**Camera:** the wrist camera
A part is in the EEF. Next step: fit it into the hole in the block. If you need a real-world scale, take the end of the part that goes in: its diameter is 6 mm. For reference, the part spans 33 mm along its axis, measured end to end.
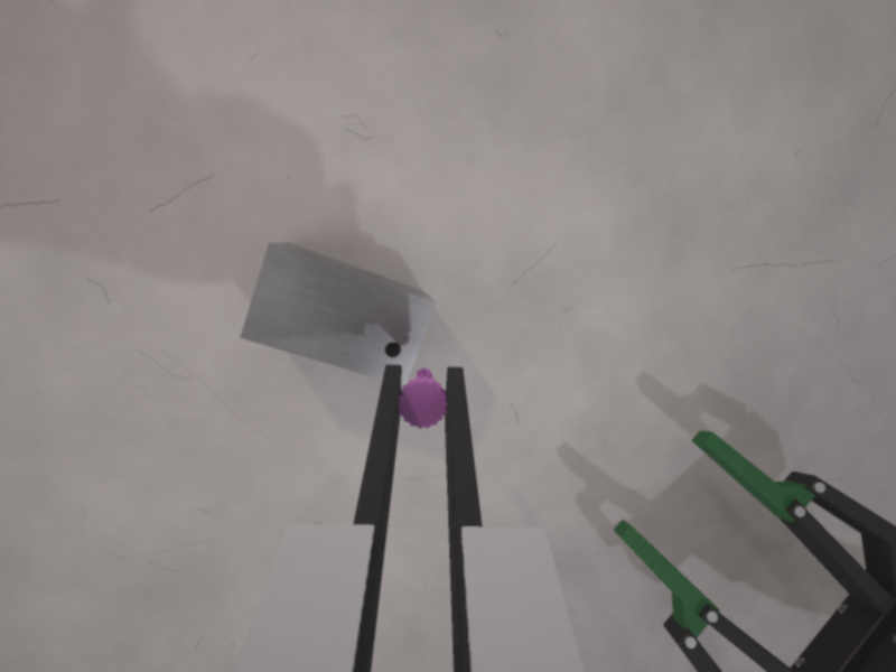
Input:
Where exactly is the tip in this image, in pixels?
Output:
[423, 375]

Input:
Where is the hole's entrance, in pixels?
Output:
[393, 349]

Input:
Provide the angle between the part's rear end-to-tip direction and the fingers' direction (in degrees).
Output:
16 degrees

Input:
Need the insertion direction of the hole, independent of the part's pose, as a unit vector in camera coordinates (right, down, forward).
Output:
[-0.19, -0.21, 0.96]

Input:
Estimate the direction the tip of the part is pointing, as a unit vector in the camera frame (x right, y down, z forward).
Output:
[-0.04, -0.18, 0.98]

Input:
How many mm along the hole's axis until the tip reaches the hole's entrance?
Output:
Hard to tell when looking along the axis: probably 13 to 32 mm. A look from the side would settle it.

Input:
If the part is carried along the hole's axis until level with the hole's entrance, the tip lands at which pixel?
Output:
[417, 360]

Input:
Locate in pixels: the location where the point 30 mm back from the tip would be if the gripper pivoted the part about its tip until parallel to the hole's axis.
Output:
[437, 405]

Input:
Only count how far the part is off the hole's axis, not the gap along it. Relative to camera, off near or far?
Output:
Far

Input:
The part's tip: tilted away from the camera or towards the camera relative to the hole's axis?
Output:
away

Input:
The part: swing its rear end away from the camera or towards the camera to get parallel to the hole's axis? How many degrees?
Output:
away, 5 degrees

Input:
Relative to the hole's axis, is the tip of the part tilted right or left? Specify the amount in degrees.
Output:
right, 7 degrees

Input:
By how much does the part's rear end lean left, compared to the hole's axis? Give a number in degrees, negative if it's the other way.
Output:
7
